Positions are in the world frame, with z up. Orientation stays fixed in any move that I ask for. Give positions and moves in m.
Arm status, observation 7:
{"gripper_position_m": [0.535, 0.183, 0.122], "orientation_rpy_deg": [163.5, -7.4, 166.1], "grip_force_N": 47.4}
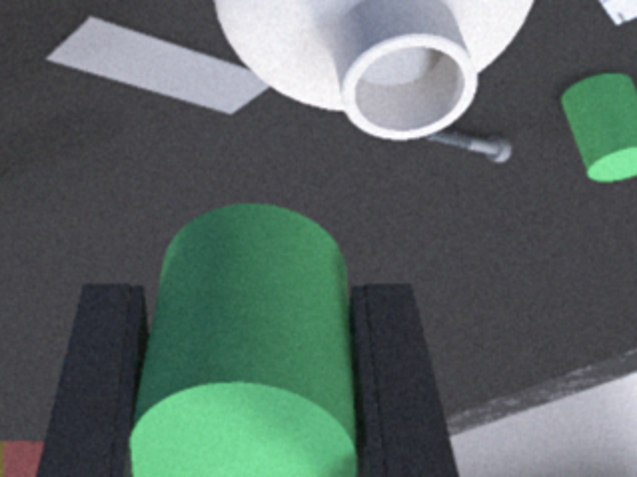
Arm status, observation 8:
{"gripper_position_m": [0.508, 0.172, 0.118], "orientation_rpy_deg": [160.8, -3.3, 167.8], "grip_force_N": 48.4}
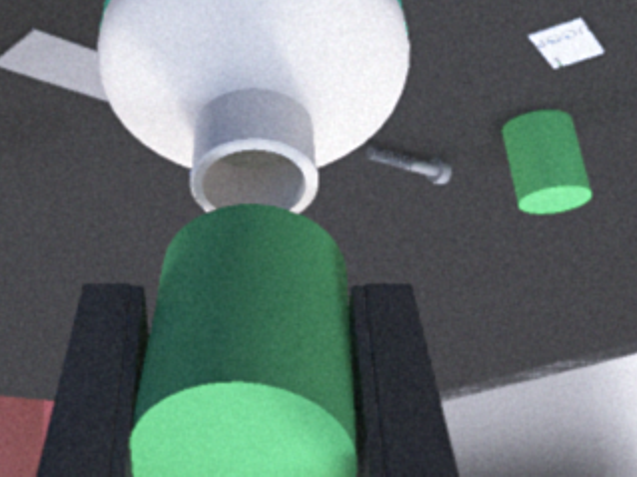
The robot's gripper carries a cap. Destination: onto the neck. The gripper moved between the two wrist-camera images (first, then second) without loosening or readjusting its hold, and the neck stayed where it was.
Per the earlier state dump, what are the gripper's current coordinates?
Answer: [0.508, 0.172, 0.118]

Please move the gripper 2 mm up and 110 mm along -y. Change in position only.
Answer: [0.000, -0.110, 0.002]
